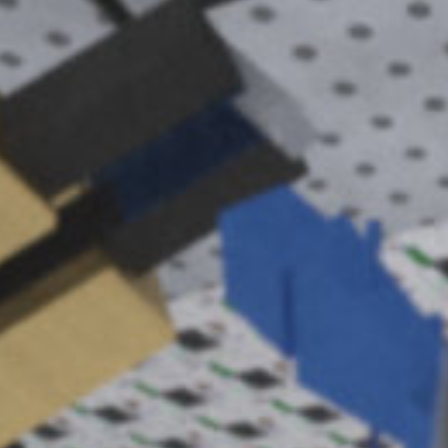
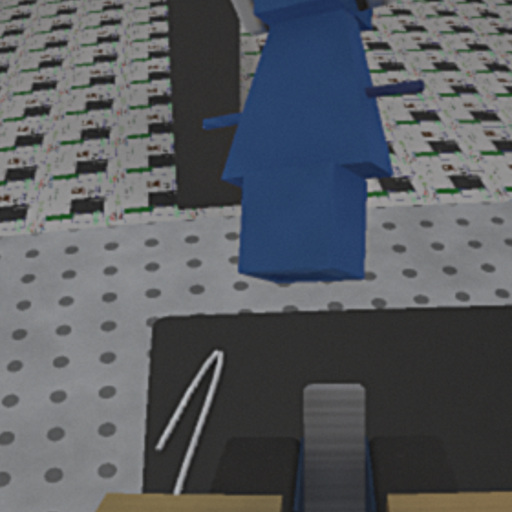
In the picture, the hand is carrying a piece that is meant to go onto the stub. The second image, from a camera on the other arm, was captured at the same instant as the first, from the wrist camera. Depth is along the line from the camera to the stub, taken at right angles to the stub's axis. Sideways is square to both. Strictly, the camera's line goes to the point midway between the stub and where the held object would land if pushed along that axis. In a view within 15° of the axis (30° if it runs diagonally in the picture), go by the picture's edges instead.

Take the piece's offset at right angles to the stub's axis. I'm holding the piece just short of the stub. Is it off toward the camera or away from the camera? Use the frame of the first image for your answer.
It's off toward the camera.
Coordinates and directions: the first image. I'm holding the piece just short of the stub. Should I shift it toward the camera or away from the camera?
I should shift it away from the camera.
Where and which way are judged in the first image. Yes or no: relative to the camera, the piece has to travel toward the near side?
No
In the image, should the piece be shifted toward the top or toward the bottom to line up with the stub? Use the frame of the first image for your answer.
Toward the top
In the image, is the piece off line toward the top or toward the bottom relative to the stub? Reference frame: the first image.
Toward the bottom
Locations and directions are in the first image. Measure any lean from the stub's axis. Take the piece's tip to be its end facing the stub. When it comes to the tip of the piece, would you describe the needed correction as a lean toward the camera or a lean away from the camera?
Away
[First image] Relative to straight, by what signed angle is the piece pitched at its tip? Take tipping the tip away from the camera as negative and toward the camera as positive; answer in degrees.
+3°
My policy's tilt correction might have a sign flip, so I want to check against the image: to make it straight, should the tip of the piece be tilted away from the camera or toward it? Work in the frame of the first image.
The tip should be tilted away from the camera.
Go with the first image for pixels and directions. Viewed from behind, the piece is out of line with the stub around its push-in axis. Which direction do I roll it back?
Counterclockwise
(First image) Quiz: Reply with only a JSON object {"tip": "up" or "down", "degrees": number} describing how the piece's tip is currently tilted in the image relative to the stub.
{"tip": "down", "degrees": 2}
